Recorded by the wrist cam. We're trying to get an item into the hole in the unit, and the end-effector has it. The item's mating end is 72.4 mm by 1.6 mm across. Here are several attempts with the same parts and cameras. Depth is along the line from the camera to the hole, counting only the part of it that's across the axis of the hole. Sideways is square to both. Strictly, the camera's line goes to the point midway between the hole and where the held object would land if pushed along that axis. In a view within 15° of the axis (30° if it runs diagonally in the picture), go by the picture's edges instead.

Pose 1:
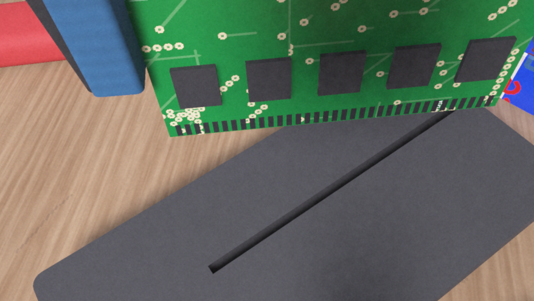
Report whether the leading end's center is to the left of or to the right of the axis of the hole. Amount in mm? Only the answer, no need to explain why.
left, 4.7 mm
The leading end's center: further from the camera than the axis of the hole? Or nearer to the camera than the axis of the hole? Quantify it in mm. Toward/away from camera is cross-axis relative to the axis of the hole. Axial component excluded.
further, 8.3 mm
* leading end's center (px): [332, 119]
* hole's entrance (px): [344, 180]

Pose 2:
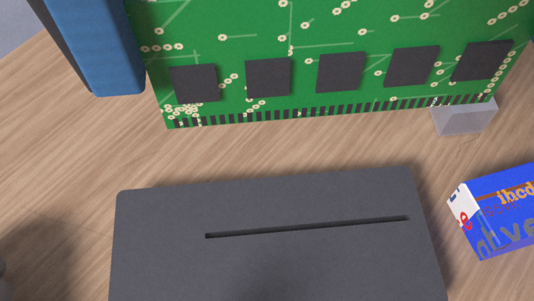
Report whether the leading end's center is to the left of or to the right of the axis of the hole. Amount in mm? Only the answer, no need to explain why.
0.0 mm
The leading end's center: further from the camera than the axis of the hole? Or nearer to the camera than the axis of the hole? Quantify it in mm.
0.0 mm
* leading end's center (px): [328, 113]
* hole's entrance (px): [307, 226]

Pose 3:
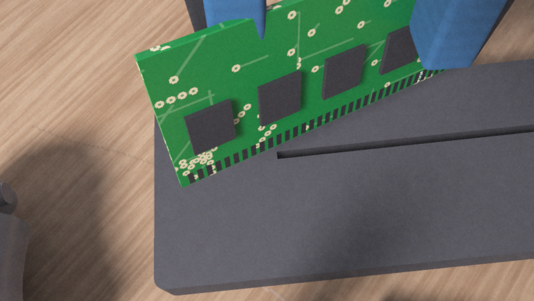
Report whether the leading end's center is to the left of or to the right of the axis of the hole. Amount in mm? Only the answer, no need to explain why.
left, 20.3 mm
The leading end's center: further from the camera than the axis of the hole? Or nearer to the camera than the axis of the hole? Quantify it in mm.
nearer, 12.7 mm
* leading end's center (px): [331, 118]
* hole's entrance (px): [415, 140]

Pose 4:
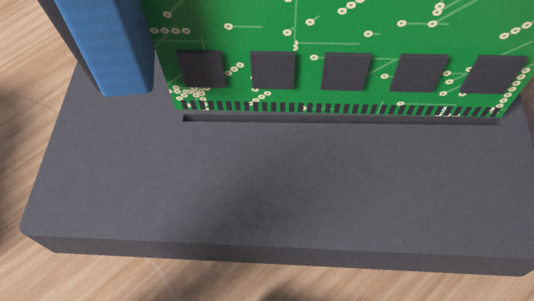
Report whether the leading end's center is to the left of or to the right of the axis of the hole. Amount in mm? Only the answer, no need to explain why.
left, 0.1 mm
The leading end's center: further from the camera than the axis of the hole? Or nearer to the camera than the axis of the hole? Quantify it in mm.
nearer, 0.2 mm
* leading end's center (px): [334, 111]
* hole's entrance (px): [334, 119]

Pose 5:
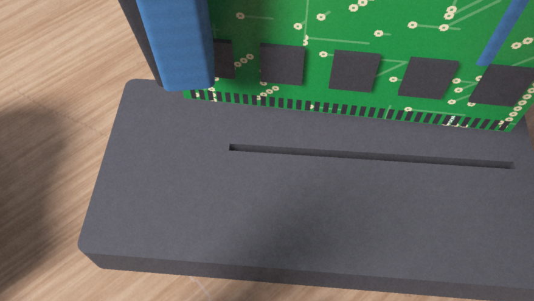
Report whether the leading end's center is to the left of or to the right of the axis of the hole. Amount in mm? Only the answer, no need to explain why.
left, 9.1 mm
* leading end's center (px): [342, 112]
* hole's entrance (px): [369, 156]

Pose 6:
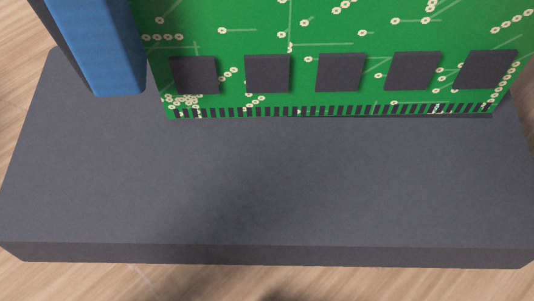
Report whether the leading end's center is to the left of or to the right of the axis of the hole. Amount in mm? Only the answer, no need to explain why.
right, 0.1 mm
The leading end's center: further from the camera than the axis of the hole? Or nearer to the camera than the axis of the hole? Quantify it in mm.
nearer, 0.1 mm
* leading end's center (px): [328, 113]
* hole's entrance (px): [328, 113]

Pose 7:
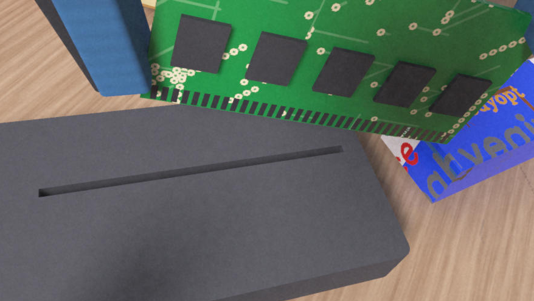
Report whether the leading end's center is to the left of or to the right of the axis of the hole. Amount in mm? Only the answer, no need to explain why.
right, 21.0 mm
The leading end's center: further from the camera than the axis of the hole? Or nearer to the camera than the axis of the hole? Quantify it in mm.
further, 7.0 mm
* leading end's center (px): [309, 121]
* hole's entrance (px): [204, 168]

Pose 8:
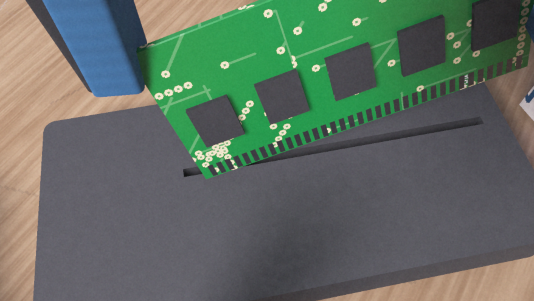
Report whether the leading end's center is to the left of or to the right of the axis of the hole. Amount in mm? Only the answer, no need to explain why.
right, 3.7 mm
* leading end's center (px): [359, 123]
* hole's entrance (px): [336, 145]
